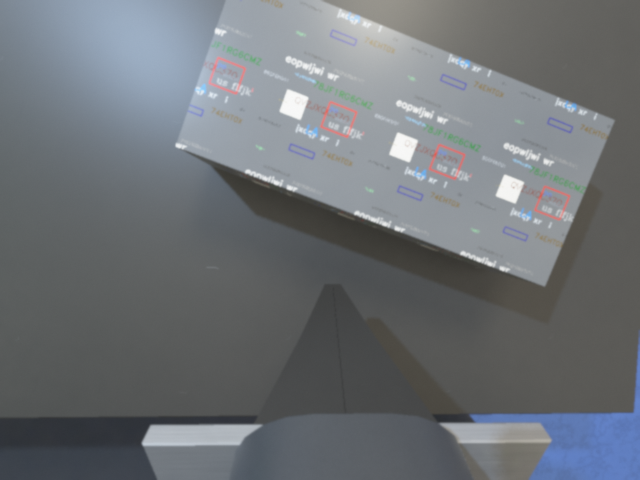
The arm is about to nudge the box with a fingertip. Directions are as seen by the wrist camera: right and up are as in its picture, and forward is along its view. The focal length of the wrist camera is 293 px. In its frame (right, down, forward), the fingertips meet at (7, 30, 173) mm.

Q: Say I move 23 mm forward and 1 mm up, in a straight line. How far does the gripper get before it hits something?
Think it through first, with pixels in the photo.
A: Path of the gripper's tip: (332, 291) to (330, 283)
Height above the table: 43 mm to 20 mm
Nothing is in the way.
Answer: All the way
